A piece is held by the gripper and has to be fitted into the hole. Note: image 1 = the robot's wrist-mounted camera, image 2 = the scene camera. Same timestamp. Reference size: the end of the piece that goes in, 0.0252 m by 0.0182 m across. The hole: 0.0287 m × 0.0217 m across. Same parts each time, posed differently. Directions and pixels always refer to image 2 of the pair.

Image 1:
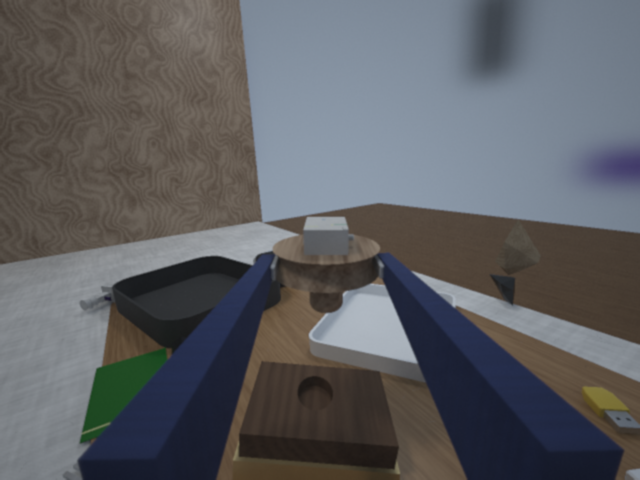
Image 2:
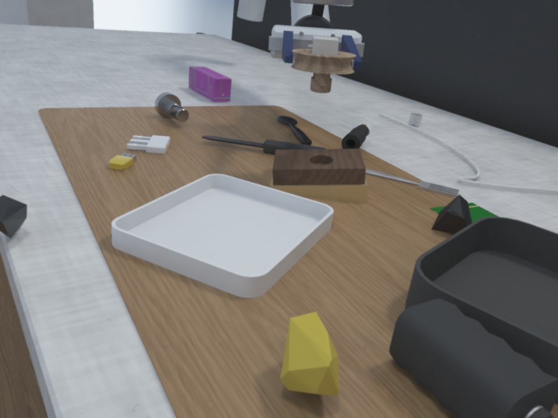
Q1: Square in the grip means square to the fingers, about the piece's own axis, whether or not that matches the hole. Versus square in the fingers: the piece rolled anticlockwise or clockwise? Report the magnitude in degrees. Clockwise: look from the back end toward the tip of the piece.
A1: clockwise, 2°
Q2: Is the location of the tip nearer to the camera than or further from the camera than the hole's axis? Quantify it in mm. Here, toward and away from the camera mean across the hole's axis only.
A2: further, 5 mm
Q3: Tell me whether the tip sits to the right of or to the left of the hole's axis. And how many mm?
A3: left, 1 mm
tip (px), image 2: (320, 90)
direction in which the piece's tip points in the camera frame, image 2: [-0.07, 0.92, 0.40]

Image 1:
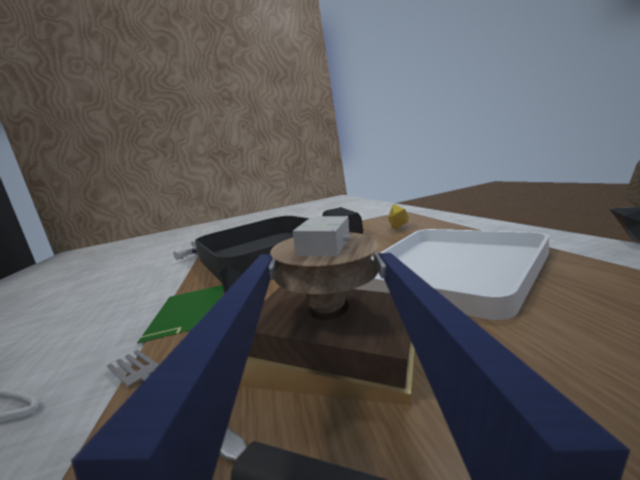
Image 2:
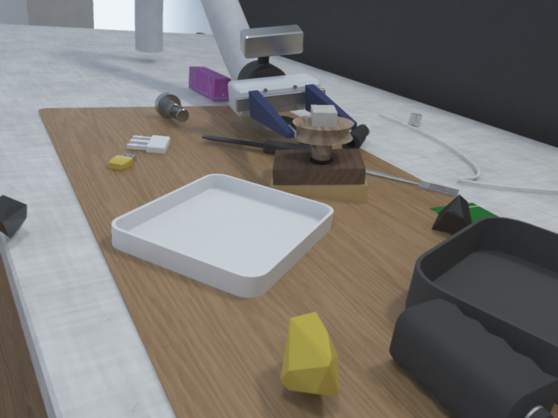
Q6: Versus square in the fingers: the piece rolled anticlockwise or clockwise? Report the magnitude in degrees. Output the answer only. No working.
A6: clockwise, 16°
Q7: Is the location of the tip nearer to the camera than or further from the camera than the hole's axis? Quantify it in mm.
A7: further, 1 mm
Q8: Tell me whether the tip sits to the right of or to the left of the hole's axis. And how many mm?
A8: 0 mm
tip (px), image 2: (321, 156)
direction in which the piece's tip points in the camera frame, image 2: [-0.02, 0.91, 0.40]

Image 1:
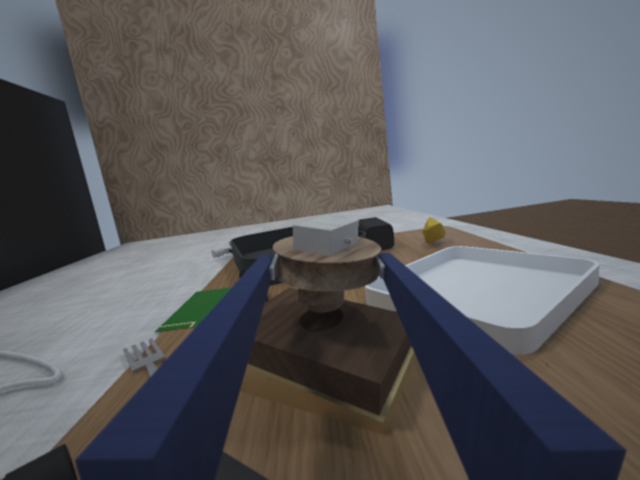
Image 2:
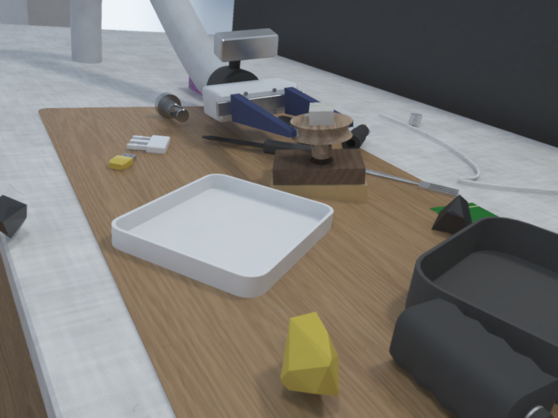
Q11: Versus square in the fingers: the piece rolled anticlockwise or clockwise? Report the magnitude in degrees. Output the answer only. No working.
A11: clockwise, 32°
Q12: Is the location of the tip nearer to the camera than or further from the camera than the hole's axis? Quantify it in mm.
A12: nearer, 5 mm
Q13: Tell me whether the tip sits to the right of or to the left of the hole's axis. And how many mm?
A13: 0 mm
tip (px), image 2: (321, 154)
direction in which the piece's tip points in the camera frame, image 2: [0.04, 0.90, 0.43]

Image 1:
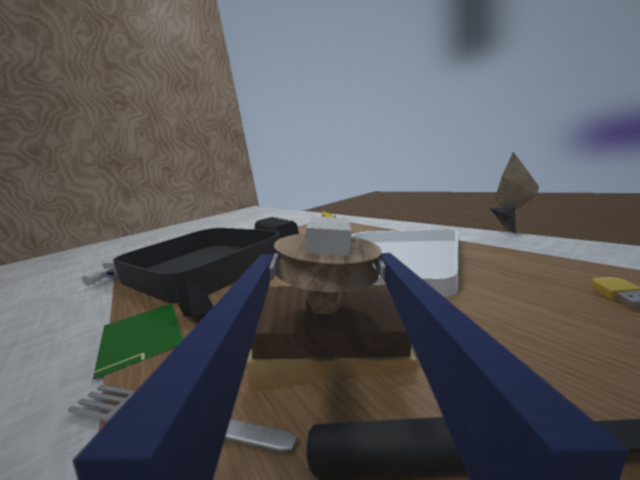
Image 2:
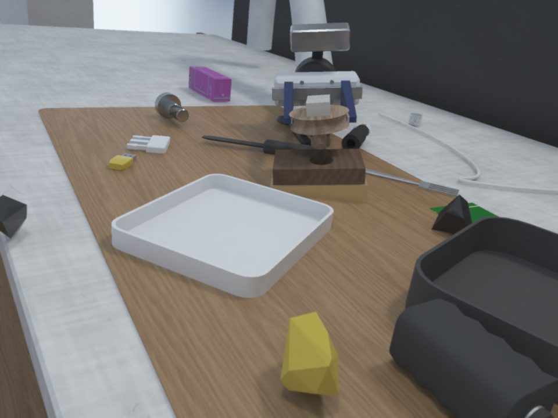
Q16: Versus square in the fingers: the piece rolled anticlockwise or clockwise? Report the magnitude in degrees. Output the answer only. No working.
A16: clockwise, 3°
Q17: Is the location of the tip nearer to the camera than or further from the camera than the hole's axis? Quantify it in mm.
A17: further, 18 mm
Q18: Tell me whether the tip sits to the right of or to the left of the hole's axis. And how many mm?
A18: left, 1 mm
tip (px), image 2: (320, 145)
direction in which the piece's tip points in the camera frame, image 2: [0.09, 0.91, 0.41]

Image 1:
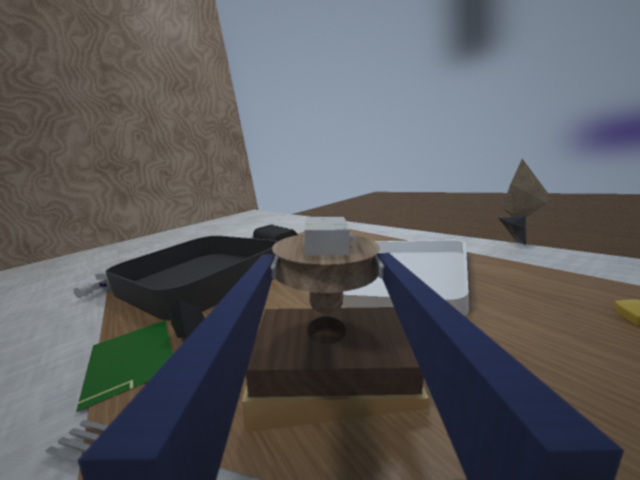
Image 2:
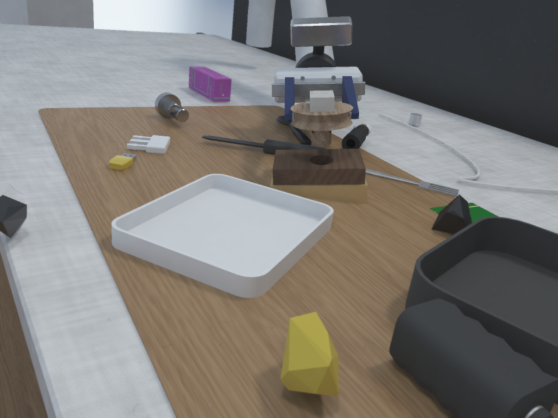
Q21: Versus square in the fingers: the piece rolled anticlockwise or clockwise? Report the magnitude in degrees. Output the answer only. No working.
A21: 0°
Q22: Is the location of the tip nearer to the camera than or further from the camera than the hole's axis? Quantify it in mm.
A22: 0 mm
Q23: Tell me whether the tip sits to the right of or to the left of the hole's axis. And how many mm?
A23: 0 mm
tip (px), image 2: (321, 142)
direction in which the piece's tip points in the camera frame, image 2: [0.03, 0.92, 0.40]

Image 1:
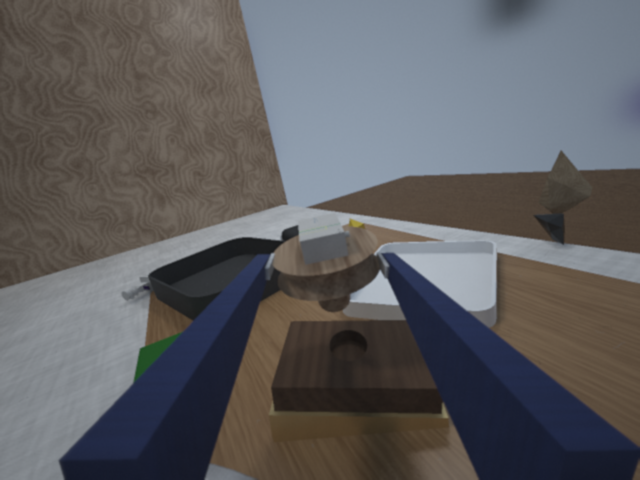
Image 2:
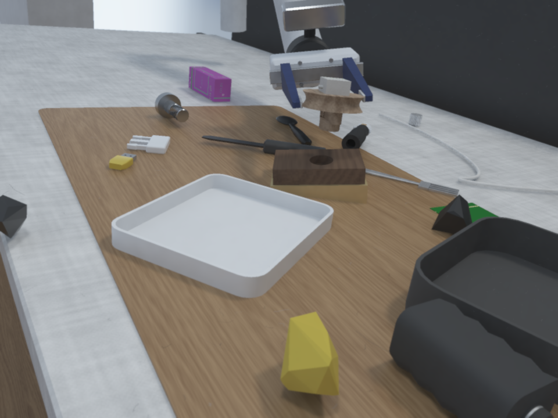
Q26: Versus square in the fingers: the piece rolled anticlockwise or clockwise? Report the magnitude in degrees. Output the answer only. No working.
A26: anticlockwise, 5°
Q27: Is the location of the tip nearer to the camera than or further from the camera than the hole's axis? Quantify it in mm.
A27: 0 mm
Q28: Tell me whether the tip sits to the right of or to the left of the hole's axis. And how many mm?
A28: right, 7 mm
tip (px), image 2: (328, 129)
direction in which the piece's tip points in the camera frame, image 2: [-0.10, 0.95, 0.31]
